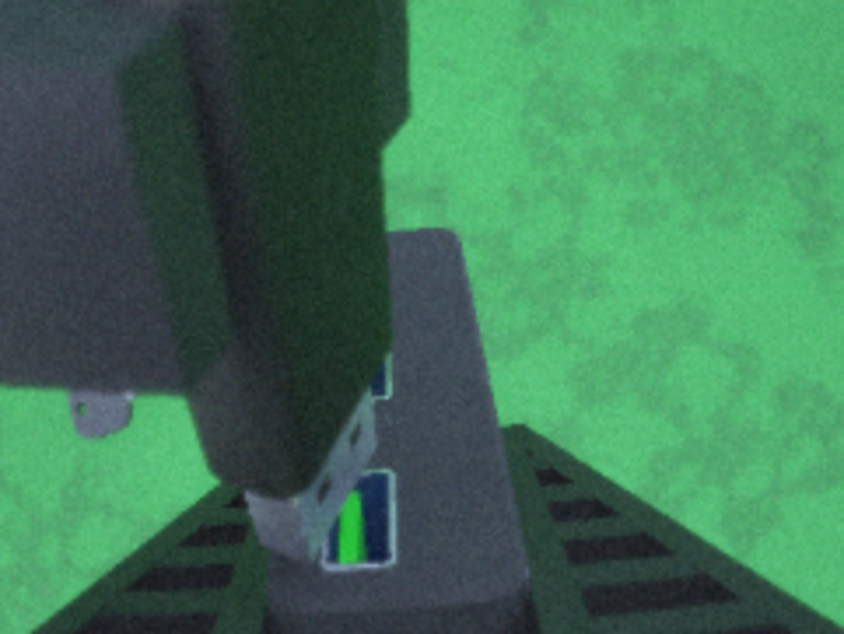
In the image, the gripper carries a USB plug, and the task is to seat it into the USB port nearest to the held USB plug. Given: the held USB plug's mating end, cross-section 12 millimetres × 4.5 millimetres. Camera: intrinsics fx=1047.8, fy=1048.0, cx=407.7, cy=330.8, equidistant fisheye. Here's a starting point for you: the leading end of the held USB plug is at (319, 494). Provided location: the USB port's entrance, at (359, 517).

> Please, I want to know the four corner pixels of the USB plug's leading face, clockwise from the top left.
(327, 427), (378, 445), (311, 566), (258, 545)
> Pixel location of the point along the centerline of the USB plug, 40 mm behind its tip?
(247, 55)
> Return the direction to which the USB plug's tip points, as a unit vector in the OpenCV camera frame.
[0.03, 0.66, 0.75]
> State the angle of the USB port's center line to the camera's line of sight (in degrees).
55 degrees
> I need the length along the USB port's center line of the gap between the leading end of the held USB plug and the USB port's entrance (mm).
2 mm
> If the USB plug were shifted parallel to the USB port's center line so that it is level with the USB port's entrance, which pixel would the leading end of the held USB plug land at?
(323, 519)
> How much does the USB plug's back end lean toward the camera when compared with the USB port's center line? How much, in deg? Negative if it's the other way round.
23
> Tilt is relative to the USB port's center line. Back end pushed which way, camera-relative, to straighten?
Away from the camera.
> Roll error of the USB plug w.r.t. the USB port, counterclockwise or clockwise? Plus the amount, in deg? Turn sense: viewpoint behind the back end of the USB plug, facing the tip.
clockwise, 26 degrees
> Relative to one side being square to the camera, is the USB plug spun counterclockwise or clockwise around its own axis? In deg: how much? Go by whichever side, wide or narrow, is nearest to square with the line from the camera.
clockwise, 35 degrees
